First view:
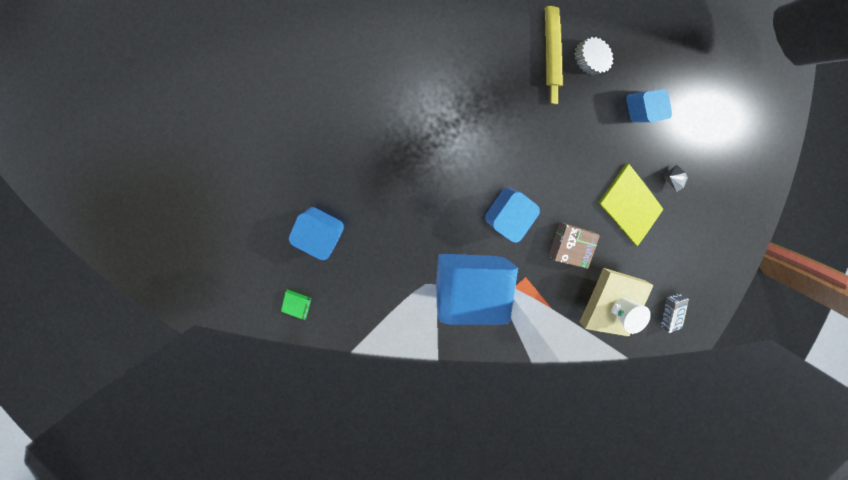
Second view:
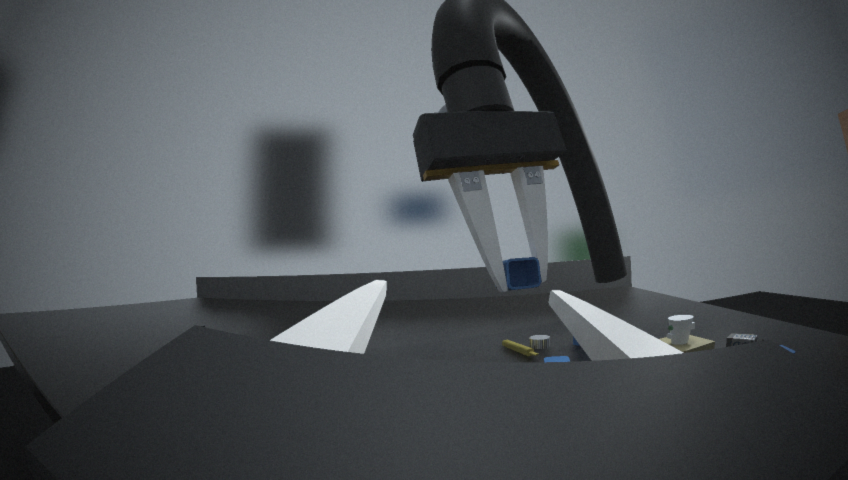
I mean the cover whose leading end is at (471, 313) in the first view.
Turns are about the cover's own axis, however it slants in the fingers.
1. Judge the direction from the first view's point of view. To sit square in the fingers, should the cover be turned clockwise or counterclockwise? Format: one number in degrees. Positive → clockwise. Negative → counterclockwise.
7
